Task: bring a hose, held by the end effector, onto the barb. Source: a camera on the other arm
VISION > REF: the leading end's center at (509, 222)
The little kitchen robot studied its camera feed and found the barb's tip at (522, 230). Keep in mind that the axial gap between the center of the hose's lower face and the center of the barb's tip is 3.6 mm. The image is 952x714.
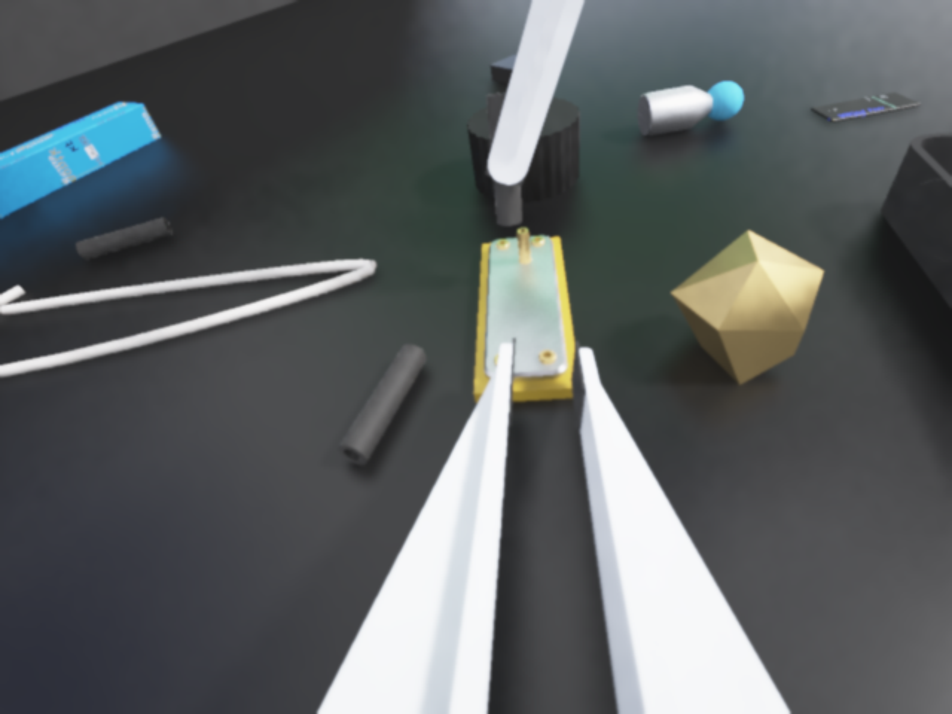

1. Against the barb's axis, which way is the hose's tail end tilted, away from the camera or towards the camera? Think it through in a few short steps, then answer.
If it were straight, the hose would be seen about 60° from end-on
It's seen about 73° from end-on
Its tail end leans 73 - 60 = 13° away from the camera, so its leading end points towards the camera
So: Away
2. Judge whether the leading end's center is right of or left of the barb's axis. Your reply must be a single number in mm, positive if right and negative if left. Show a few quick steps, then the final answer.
Leading end at (509, 222), barb at (522, 230)
Gap along the axis ≈ 3.6 mm
Pushed straight on, it lands at (510, 231)
Its miss has a component of 12.0 px left
Scale that way ≈ 2.95 px/mm
Offset = 12.0 / 2.95 = 4.1 mm
So: -4.1
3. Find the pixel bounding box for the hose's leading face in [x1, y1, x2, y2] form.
[497, 218, 522, 226]
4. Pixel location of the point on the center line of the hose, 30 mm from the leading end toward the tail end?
(502, 126)
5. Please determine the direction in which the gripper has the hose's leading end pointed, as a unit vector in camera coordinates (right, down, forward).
[0.10, 0.86, 0.50]
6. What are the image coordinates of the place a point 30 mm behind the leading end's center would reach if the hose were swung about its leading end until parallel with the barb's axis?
(500, 133)
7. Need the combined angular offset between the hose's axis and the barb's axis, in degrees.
14°
